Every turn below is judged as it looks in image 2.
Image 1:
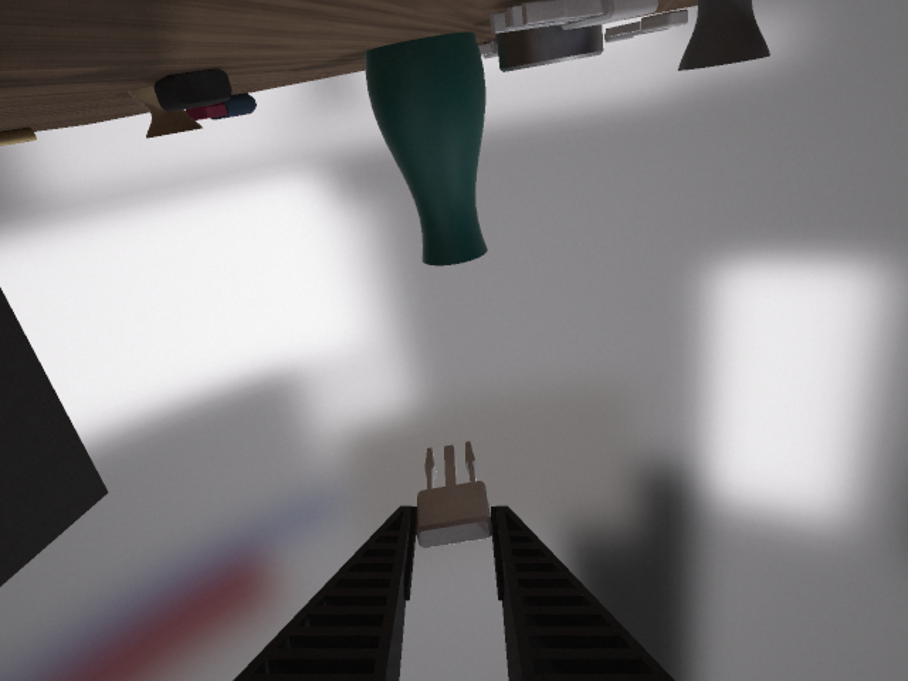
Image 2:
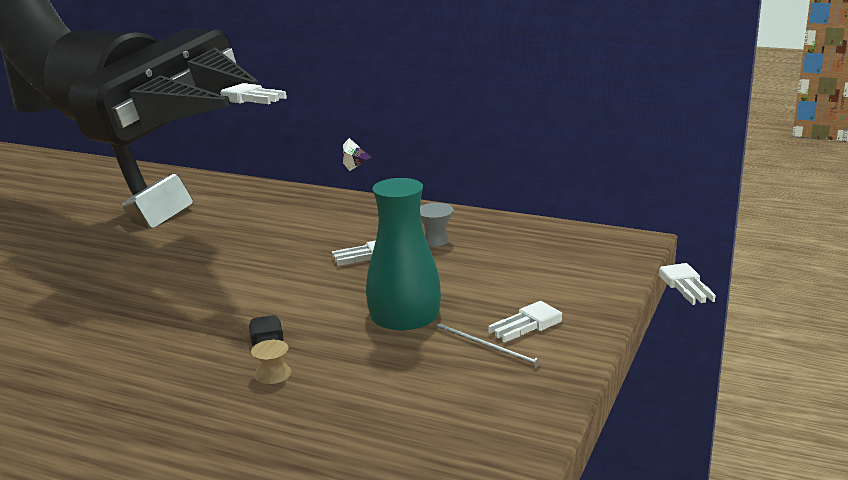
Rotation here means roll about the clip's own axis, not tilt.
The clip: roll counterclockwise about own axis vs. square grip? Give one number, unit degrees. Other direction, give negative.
-10
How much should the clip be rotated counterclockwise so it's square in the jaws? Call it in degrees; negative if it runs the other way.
10
